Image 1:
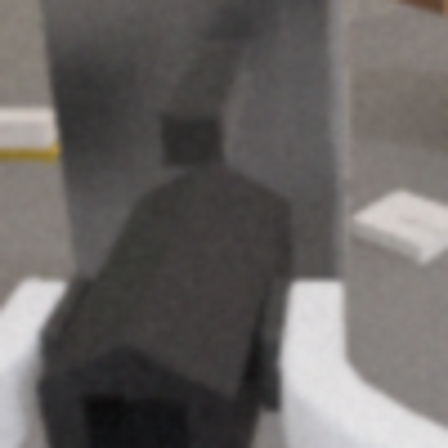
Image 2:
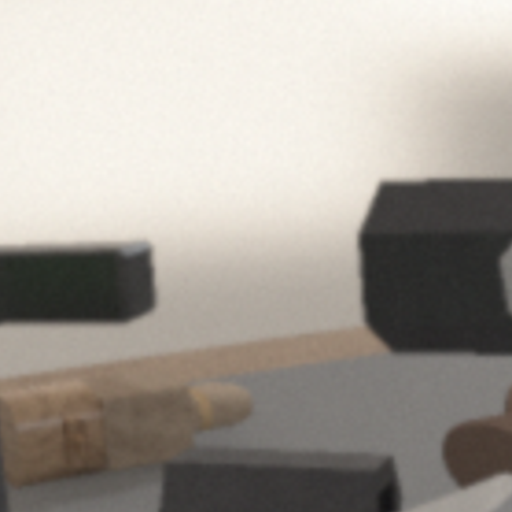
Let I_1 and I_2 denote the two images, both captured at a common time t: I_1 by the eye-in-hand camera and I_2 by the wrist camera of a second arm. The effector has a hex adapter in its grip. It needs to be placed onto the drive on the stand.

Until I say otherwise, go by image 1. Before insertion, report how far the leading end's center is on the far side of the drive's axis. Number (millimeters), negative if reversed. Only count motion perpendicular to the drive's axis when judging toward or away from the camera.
-3.3
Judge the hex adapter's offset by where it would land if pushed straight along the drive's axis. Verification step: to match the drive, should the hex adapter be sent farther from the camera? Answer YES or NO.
YES
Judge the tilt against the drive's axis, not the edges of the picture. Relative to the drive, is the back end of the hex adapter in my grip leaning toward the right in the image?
No
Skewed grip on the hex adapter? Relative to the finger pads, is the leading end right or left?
right
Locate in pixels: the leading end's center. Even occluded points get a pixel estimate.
(218, 235)
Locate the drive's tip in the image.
(191, 141)
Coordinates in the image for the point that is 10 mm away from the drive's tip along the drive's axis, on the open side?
(179, 170)
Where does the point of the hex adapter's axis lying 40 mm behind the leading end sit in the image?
(139, 436)
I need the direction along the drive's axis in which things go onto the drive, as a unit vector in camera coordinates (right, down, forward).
[0.10, -0.40, 0.91]
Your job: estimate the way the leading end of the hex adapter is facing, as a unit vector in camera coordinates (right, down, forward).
[0.14, -0.39, 0.91]
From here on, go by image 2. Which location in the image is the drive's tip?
(142, 281)
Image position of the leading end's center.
(384, 267)
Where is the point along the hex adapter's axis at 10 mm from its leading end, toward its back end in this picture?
(461, 267)
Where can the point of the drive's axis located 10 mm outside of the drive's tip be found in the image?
(215, 280)
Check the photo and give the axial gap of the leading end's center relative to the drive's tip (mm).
29.2 mm
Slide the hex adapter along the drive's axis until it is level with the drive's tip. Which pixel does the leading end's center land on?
(169, 269)
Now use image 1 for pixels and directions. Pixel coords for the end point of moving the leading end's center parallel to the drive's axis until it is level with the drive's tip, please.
(246, 140)
